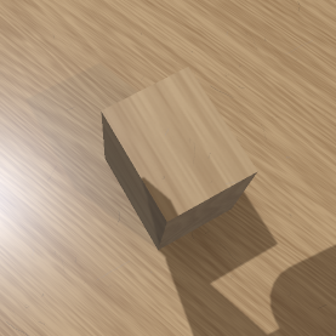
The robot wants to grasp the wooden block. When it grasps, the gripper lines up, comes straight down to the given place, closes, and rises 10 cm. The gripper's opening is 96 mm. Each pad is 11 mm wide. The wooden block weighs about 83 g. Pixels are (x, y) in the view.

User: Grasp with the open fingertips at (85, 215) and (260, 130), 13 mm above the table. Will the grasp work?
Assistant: Yes.
